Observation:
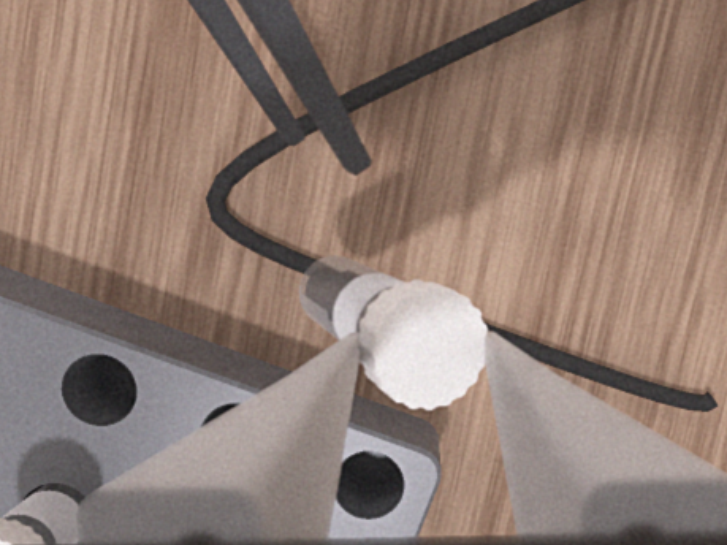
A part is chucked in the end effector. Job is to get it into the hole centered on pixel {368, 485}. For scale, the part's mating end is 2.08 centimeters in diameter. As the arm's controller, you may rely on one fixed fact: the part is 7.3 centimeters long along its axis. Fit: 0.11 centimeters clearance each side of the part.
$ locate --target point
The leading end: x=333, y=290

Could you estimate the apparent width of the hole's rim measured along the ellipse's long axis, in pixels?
72

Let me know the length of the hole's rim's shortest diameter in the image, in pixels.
68

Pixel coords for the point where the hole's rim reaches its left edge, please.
x=332, y=485

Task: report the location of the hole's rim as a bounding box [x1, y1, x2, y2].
[332, 450, 404, 519]

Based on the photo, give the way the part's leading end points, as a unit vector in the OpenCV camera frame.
[-0.42, -0.19, 0.89]

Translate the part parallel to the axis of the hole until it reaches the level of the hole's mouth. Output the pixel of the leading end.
x=337, y=285

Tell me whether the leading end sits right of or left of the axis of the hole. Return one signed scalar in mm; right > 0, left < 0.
-8.4

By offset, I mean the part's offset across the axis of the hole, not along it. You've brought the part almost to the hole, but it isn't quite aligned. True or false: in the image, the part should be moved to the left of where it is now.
False

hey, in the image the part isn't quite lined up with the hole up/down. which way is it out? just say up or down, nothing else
up

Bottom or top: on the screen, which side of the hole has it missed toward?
top

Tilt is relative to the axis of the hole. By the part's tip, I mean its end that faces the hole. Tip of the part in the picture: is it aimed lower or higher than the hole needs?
higher

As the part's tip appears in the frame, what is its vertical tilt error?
Tip tilted up

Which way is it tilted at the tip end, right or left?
left

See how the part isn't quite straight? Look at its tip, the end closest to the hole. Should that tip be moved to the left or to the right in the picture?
Right
